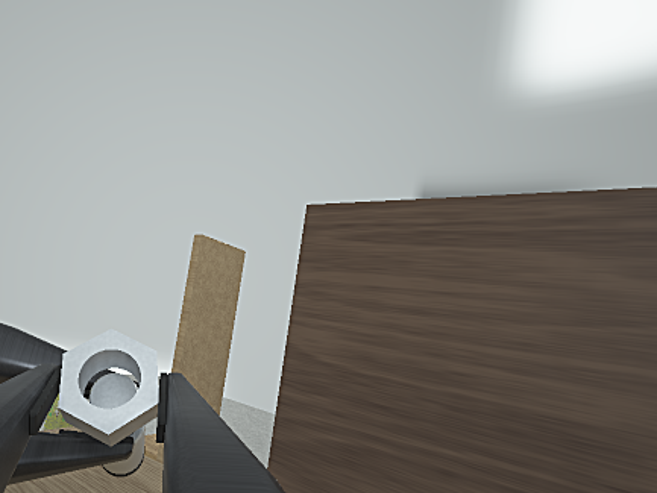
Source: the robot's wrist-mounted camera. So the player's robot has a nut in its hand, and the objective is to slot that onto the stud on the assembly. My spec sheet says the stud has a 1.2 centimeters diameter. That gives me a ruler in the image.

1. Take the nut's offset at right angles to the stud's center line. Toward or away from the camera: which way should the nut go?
Away from the camera
